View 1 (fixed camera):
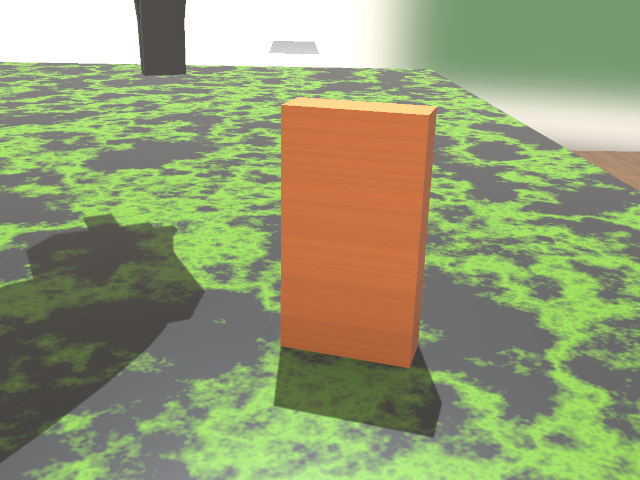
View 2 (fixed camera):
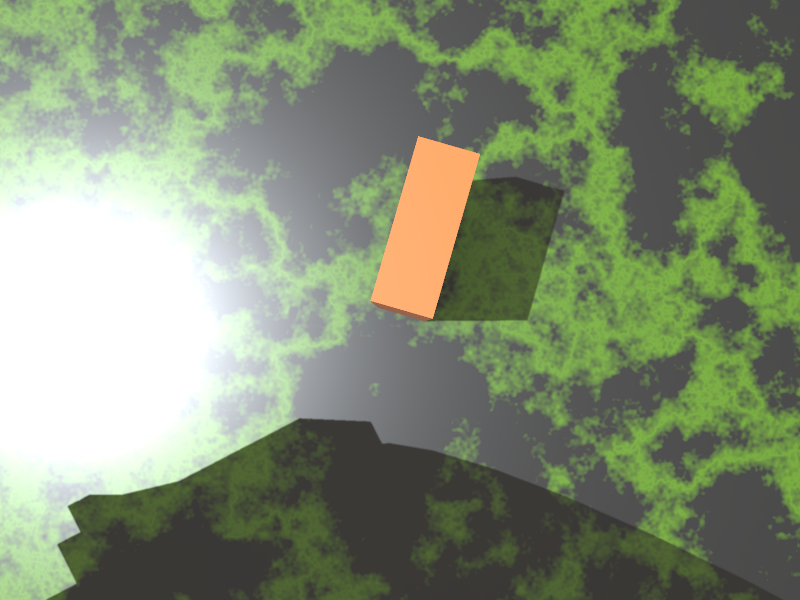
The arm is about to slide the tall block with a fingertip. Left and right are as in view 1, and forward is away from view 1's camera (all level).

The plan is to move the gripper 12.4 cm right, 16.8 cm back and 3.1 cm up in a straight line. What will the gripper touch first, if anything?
Nothing
